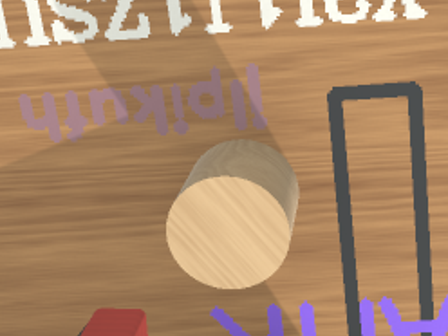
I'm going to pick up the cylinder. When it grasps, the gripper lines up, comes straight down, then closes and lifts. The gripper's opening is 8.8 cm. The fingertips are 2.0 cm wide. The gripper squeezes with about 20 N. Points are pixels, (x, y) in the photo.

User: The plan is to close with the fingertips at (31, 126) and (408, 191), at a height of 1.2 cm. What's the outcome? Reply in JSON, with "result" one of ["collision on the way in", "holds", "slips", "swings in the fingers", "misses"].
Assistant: {"result": "holds"}
